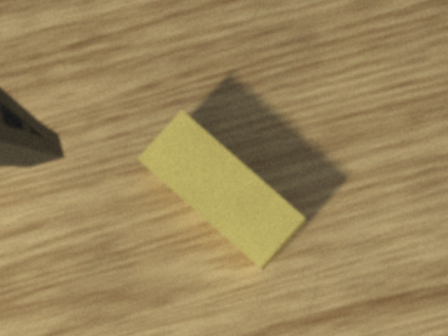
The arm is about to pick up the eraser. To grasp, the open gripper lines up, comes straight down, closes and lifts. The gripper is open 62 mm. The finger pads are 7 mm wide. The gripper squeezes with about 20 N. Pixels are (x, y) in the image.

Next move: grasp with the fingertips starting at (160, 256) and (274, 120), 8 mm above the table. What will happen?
It's held firmly, and lifts cleanly.
